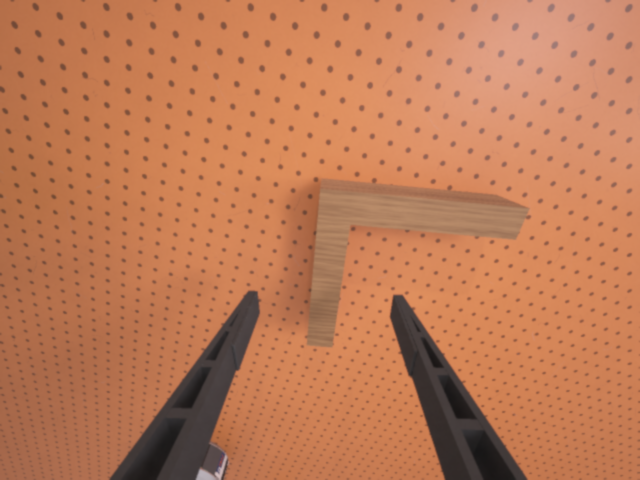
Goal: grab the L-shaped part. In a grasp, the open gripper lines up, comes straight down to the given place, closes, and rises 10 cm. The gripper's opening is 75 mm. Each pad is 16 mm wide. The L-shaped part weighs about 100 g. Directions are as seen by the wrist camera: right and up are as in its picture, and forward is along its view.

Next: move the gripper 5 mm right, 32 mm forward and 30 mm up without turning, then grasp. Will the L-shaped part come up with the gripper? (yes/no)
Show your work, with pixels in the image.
Open fingertips: (277, 247) and (385, 249)
Their height above the table: 27 mm
Way in: clear.
The fingers overlap it by 7 mm from their tips.
Width at the pads: 21 mm
Once gripped, the pads press on it head-on.
Weight: about 100 g
Center of mass: (370, 242), 30 mm horizontally from the middle of where it's gripped
The pads can hold that.
Answer: yes

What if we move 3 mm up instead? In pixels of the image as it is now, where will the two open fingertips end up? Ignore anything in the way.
(259, 296) and (391, 300)

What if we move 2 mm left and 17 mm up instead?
(256, 271) and (388, 274)

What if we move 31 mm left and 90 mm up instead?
(204, 145) and (335, 146)

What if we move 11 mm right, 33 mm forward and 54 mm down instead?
(285, 368) and (393, 371)

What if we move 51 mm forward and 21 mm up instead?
(274, 258) and (372, 261)

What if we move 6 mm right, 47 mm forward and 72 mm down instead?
(282, 382) and (381, 386)

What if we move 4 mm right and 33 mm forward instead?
(276, 290) and (383, 293)
